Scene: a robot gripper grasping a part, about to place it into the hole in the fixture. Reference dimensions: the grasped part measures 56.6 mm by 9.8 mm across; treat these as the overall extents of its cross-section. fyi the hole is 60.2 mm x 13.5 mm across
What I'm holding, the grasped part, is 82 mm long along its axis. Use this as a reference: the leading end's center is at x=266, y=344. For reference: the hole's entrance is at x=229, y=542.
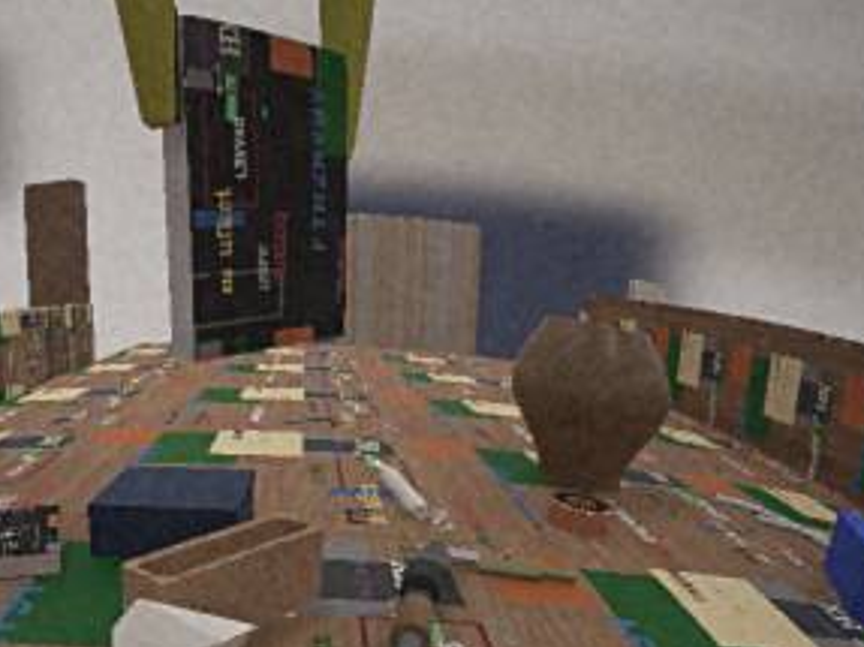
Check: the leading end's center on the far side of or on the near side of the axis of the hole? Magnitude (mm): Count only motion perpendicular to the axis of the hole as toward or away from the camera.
Unclear from this view: somewhere between 13.0 mm to the near side and 3.0 mm to the near side. A closer look or another angle would help.

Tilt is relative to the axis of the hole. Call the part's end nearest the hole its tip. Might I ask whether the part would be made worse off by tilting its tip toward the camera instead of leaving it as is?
No

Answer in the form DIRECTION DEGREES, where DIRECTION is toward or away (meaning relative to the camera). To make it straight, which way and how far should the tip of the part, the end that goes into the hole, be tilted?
toward 5
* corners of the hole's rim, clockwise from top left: x=133, y=563, x=281, y=515, x=313, y=525, x=164, y=577
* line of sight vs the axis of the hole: 69°
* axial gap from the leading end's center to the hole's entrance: 58.6 mm
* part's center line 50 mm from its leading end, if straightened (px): x=265, y=157
